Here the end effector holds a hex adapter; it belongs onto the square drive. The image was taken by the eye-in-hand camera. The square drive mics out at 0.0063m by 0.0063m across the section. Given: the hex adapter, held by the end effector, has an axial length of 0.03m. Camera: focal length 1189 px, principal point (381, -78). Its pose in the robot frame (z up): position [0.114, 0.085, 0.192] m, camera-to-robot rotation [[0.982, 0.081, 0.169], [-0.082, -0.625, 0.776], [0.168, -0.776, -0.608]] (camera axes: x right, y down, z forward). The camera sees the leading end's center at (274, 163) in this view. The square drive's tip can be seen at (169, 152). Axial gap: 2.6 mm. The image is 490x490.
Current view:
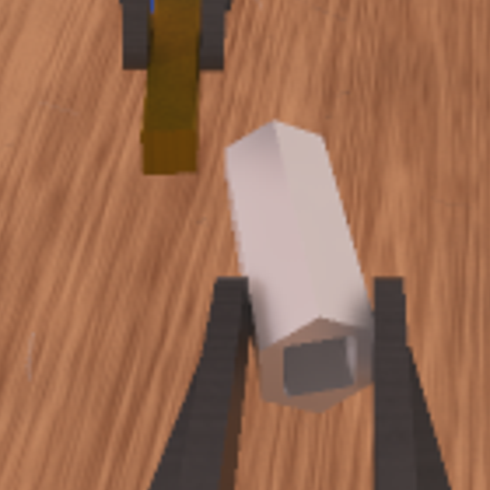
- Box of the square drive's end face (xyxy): [140, 129, 198, 175]
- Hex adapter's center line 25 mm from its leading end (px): (311, 328)
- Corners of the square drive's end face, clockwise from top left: (140, 131), (196, 129), (198, 173), (142, 175)
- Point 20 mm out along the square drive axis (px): (160, 279)
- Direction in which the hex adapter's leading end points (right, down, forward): [-0.22, -0.47, 0.86]
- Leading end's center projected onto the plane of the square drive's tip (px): (273, 148)
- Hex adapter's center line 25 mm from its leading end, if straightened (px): (283, 330)
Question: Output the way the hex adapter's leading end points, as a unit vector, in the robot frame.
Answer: [-0.11, 0.97, -0.20]
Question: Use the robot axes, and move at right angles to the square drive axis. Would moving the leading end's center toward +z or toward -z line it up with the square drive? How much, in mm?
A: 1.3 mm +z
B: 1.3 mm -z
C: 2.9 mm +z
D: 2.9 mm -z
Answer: B
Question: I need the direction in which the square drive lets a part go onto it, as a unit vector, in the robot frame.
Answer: [0.00, 0.98, -0.19]
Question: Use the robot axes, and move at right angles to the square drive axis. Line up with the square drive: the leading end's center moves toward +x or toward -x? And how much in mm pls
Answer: -x, 11.9 mm
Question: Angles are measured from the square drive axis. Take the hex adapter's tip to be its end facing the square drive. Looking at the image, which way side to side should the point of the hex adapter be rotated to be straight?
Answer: Right
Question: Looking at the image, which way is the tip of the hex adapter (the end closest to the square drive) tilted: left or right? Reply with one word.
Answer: left
